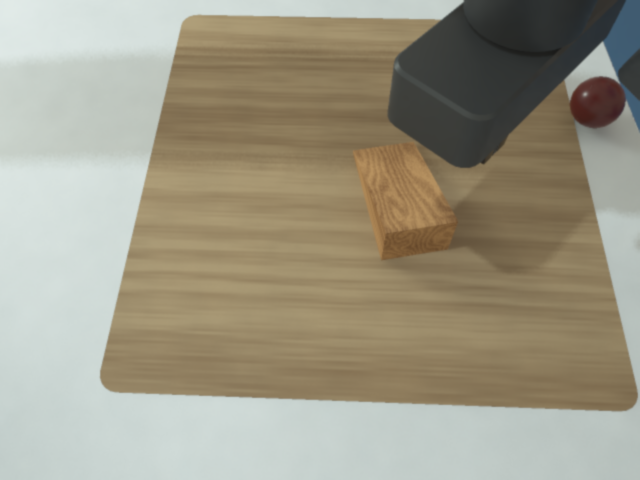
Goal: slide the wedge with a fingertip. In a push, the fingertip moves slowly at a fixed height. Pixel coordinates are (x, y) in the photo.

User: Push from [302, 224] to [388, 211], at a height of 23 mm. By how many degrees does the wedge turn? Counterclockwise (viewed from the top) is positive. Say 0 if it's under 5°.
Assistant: 21
